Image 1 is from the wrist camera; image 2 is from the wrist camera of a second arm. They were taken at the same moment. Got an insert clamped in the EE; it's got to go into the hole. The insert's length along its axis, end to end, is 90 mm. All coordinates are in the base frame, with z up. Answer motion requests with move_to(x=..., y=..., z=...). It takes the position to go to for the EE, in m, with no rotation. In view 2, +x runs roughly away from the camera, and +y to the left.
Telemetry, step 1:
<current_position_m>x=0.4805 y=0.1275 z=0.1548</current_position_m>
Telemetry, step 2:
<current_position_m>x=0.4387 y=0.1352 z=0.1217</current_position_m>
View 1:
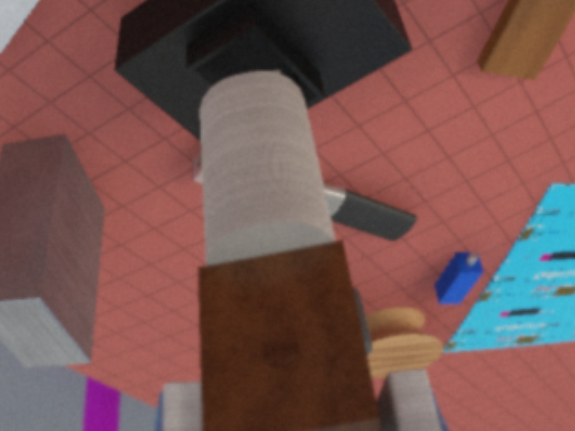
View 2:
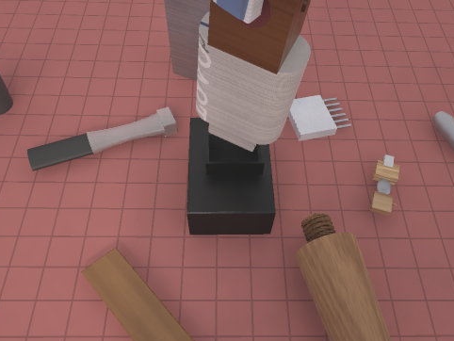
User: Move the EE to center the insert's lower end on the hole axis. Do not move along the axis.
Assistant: move_to(x=0.4381, y=0.1357, z=0.1217)
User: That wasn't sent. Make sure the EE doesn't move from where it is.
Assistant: move_to(x=0.4387, y=0.1352, z=0.1217)
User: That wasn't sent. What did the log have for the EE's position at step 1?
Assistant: x=0.4805 y=0.1275 z=0.1548
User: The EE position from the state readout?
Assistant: x=0.4387 y=0.1352 z=0.1217
